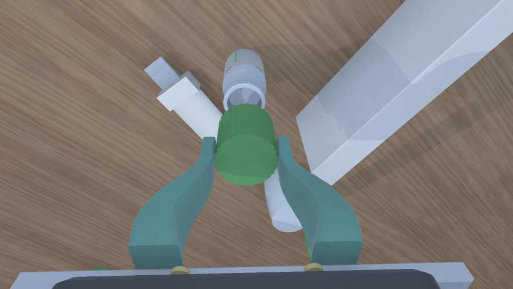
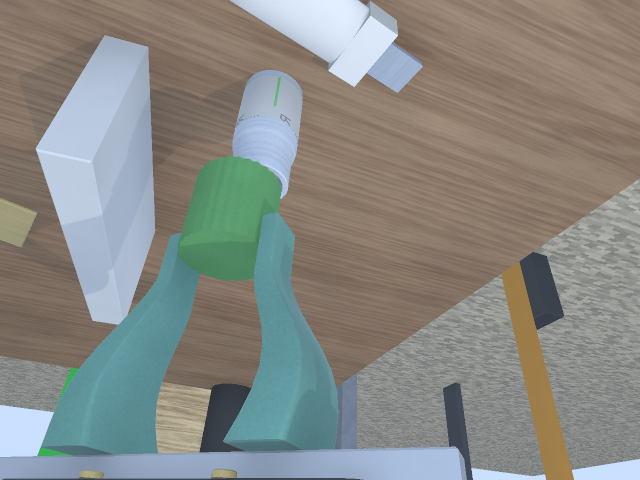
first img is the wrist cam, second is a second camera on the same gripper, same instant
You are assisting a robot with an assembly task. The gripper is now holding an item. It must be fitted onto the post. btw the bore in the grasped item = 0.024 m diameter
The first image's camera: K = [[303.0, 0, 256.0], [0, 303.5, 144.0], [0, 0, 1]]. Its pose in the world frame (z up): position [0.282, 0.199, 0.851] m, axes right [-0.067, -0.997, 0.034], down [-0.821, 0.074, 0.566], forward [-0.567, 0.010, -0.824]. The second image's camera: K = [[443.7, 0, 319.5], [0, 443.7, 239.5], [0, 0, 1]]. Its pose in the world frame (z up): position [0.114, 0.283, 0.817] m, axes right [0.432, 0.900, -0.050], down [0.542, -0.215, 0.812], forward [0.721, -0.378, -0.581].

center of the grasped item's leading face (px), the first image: [246, 127]
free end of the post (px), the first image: [244, 103]
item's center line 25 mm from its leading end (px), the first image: [246, 156]
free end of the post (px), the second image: [258, 185]
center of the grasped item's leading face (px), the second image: [239, 186]
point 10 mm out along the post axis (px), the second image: [254, 206]
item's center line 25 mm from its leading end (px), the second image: [227, 247]
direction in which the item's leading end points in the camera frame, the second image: [0.05, -0.82, 0.58]
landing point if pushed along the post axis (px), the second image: [243, 168]
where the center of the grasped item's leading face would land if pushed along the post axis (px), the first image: [246, 119]
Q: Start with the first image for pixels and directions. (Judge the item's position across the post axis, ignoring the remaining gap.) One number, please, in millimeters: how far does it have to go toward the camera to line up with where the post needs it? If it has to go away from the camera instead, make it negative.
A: +9.5 mm
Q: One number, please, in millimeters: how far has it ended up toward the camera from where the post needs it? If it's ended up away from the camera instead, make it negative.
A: -9.5 mm
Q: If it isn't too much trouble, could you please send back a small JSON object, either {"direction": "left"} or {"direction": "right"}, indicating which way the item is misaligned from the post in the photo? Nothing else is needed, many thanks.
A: {"direction": "right"}
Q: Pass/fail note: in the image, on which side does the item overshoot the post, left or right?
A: Right
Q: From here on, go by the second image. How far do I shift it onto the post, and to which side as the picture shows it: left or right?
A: 6.2 mm to the right
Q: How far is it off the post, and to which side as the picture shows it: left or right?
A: 6.2 mm to the left
